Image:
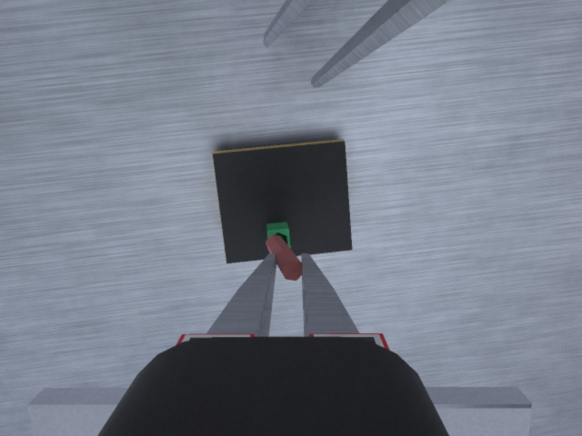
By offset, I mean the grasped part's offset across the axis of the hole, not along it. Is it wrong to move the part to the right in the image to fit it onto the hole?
No
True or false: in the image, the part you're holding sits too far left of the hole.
True
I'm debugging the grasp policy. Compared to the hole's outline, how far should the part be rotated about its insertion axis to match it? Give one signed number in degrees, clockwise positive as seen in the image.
12°
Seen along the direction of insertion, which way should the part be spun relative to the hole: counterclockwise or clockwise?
It should be spun clockwise.
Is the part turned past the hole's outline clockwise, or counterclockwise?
counterclockwise
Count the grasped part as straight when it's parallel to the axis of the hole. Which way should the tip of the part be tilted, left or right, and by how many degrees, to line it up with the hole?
Right, 8 degrees
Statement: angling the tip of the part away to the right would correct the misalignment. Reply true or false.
true
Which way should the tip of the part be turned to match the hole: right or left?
Right
